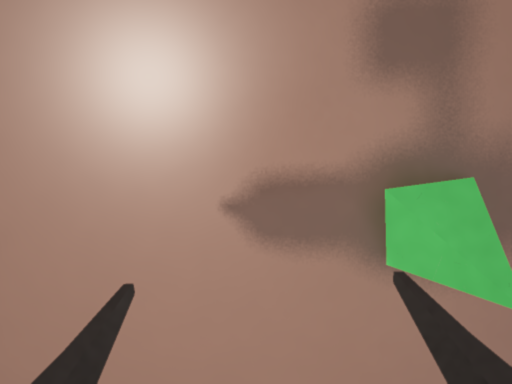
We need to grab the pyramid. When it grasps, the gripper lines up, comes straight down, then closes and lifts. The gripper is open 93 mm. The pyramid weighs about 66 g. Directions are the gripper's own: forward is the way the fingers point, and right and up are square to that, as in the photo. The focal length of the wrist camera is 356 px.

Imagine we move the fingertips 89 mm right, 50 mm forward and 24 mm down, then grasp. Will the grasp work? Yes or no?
Yes

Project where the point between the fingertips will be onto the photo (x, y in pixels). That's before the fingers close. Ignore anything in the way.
[436, 257]

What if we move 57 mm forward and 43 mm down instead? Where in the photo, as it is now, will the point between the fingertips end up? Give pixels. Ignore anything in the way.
[263, 289]

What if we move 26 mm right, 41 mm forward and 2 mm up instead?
[316, 225]

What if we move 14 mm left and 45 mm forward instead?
[231, 229]

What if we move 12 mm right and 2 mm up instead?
[295, 275]
